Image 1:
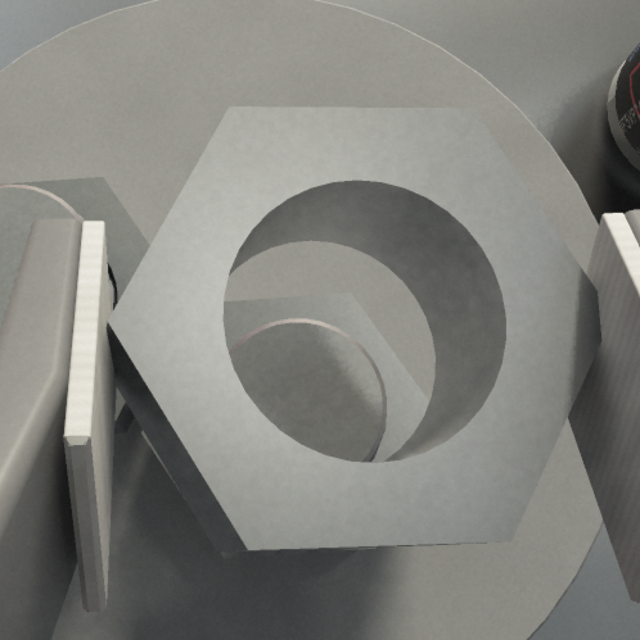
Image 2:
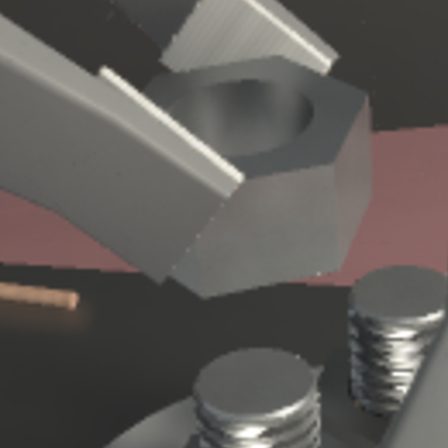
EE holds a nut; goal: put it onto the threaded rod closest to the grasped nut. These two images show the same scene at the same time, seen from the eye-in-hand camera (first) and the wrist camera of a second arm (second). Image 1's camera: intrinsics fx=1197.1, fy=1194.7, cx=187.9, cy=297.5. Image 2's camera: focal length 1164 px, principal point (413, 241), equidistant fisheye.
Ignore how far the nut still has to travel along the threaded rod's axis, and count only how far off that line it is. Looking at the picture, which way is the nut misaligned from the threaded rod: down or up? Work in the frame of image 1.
Up
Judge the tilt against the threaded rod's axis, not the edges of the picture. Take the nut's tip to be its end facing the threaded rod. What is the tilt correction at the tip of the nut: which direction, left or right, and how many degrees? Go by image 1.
Right, 8°
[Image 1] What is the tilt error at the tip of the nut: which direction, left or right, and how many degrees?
Left, 8°
